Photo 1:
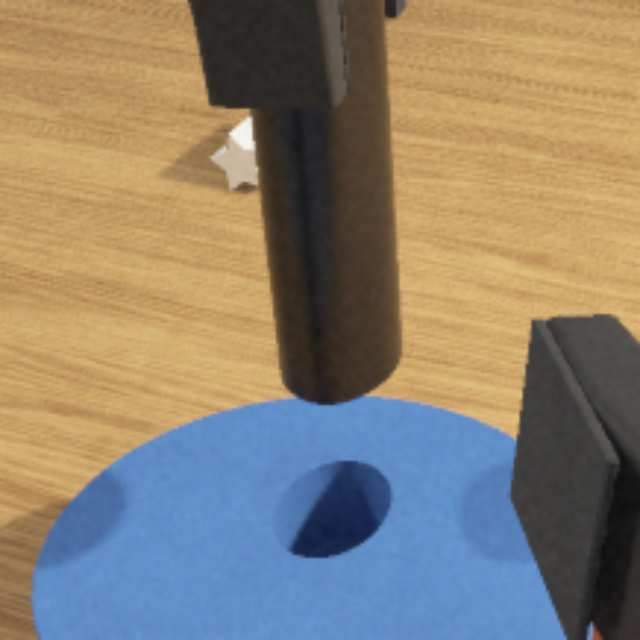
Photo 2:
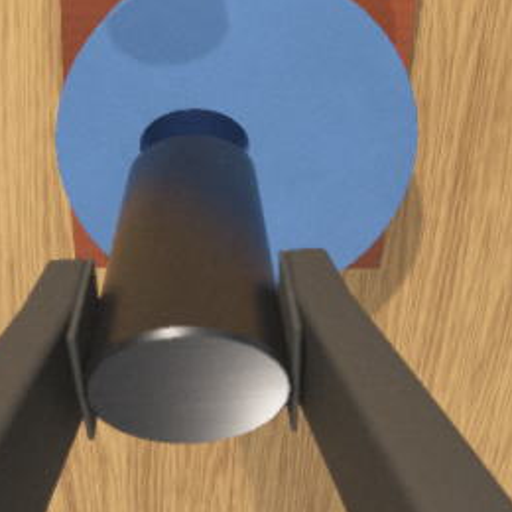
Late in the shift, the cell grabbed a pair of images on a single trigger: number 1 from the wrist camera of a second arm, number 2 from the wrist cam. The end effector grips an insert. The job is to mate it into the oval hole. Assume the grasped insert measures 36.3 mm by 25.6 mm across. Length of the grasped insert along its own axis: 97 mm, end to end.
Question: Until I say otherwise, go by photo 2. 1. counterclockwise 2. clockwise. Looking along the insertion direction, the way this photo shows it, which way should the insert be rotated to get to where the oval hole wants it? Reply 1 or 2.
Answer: 2
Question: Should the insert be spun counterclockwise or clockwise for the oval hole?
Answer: Clockwise
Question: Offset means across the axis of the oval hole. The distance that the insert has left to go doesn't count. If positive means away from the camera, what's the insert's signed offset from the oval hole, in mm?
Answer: -5.4 mm
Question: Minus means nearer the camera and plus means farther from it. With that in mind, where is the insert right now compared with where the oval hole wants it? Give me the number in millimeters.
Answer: -5.4 mm
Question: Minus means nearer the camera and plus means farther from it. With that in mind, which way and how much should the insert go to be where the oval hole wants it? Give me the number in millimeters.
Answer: +5.4 mm
